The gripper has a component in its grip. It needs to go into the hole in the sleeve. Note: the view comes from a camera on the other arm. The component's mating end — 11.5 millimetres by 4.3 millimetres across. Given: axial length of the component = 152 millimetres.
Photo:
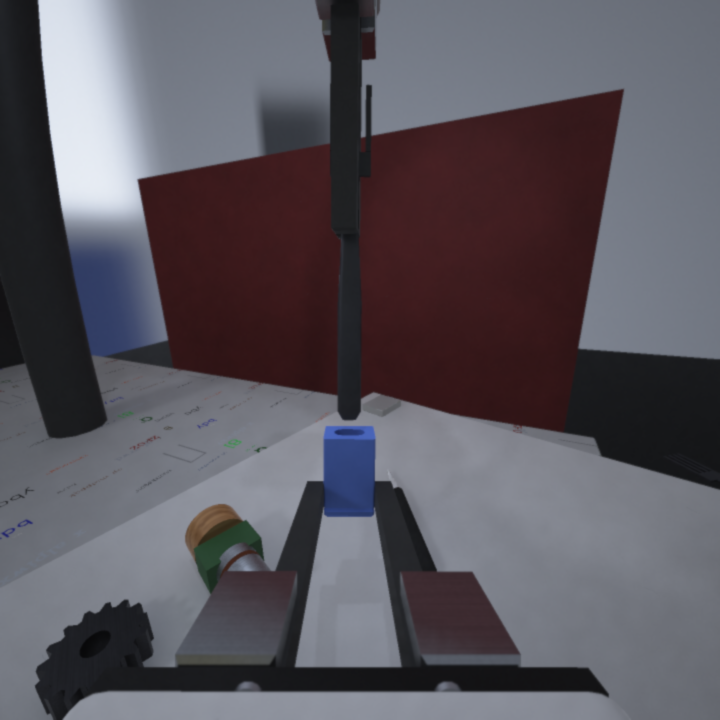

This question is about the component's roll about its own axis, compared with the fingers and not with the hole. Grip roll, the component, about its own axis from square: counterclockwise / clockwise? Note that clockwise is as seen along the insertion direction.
Counterclockwise
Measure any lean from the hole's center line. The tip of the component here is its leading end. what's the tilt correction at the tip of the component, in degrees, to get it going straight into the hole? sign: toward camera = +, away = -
-3°
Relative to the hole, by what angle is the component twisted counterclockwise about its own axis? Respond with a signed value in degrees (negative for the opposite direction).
+2
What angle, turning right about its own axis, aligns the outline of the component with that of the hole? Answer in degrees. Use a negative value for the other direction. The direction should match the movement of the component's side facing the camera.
-2
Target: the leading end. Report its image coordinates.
(349, 419)
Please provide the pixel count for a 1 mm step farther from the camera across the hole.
0.7
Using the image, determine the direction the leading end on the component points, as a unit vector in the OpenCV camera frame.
[-0.01, 0.99, 0.12]
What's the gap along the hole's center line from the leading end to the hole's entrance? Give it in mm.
7.3 mm
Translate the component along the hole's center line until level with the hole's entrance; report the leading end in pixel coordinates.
(349, 433)
